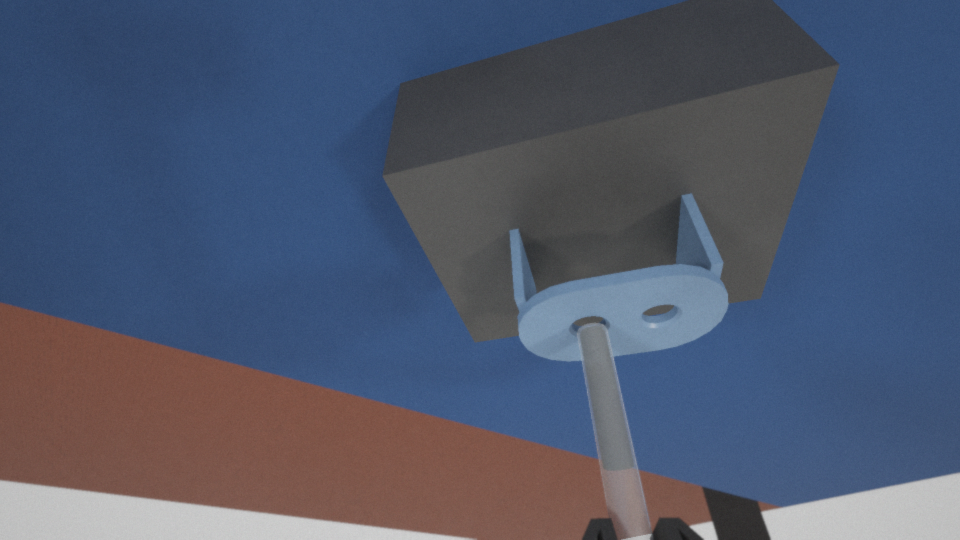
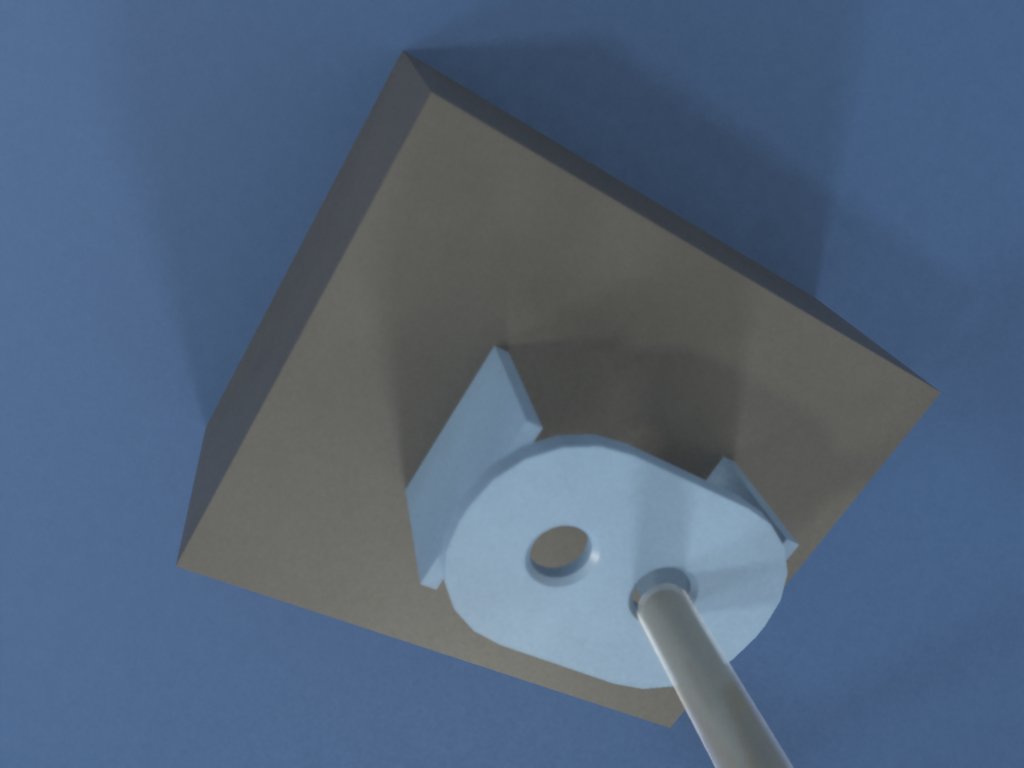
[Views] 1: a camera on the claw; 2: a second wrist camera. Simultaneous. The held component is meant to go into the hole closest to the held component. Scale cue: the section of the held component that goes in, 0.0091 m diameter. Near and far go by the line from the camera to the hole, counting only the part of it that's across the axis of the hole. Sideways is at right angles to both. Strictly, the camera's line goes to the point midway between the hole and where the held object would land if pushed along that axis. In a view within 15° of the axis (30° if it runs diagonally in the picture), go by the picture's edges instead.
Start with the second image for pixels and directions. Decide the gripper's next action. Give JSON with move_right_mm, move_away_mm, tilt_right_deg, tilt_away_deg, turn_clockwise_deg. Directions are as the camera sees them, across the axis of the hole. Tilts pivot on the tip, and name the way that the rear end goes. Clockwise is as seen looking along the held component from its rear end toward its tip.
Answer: {"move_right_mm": 0.9, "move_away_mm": 0.0, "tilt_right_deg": -2, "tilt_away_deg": 1, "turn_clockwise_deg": 0}
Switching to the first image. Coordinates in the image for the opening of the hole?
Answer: (589, 327)
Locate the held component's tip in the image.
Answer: (591, 329)
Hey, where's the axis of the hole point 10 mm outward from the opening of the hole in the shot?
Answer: (594, 356)
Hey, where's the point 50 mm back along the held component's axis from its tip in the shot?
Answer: (627, 509)
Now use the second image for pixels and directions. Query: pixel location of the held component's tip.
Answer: (661, 603)
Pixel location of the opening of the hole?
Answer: (663, 595)
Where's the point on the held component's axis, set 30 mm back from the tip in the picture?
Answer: (736, 736)
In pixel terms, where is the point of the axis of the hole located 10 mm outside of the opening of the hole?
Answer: (684, 635)
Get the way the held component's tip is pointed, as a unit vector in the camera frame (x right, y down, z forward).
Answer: [-0.20, -0.41, 0.89]
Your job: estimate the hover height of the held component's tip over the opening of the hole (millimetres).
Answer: 1 mm
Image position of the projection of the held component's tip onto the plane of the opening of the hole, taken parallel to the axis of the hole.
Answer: (658, 598)
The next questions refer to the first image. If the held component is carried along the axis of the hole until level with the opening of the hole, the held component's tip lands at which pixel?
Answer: (590, 325)
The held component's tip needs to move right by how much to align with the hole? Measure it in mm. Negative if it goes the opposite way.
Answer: -1
